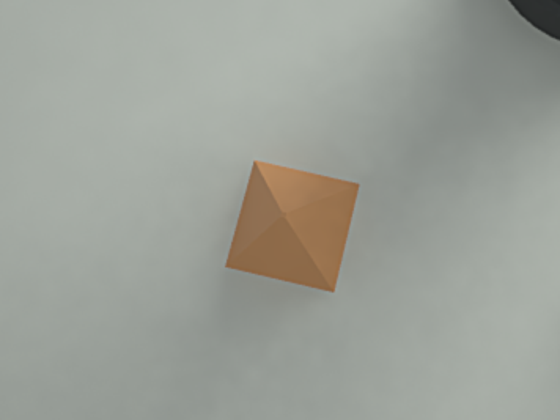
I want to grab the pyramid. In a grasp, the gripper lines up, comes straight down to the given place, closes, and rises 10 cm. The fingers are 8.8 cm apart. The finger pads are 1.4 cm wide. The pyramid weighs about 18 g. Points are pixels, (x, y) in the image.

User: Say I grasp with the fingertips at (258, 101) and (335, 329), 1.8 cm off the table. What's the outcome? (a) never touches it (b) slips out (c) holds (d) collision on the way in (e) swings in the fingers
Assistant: b
